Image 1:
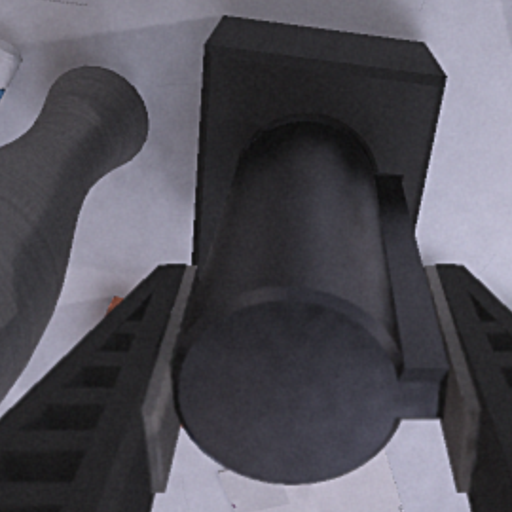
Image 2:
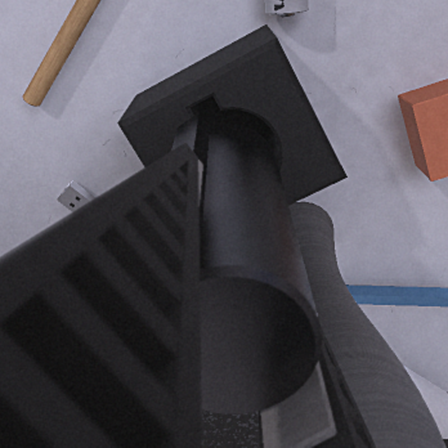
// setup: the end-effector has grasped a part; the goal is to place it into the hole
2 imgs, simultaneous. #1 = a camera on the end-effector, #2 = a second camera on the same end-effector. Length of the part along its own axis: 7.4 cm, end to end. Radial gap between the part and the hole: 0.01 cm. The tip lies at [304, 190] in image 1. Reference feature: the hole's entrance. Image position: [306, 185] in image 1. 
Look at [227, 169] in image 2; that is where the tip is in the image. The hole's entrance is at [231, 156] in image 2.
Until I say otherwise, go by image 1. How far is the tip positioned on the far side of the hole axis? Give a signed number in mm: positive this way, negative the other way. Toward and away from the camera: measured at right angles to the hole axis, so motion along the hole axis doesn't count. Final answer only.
-2
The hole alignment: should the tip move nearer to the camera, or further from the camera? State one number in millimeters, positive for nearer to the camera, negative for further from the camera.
-2
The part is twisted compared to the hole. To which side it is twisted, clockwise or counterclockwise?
Counterclockwise
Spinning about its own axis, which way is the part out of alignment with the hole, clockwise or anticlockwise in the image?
It's out anticlockwise.
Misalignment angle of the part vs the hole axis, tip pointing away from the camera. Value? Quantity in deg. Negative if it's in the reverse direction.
0.8
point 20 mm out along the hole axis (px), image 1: [305, 221]
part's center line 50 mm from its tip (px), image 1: [295, 304]
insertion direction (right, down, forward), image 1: [0.01, -0.49, 0.87]
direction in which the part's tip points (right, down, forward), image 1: [0.02, -0.48, 0.88]
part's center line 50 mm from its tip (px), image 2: [229, 264]
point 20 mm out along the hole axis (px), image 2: [233, 181]
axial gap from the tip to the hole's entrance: 8 mm
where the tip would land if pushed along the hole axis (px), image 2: [227, 160]
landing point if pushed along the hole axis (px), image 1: [305, 177]
